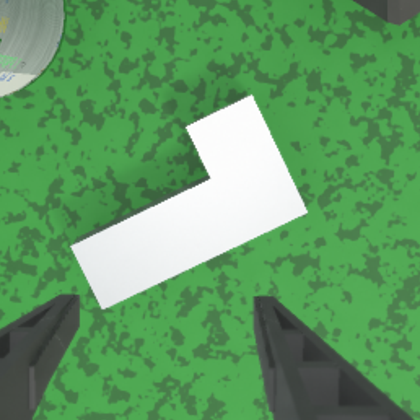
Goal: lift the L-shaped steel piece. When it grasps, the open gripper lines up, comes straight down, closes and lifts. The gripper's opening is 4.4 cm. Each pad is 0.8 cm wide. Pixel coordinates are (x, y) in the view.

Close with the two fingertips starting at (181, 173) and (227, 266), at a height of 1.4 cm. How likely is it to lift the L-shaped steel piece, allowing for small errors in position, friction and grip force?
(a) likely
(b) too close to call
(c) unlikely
a
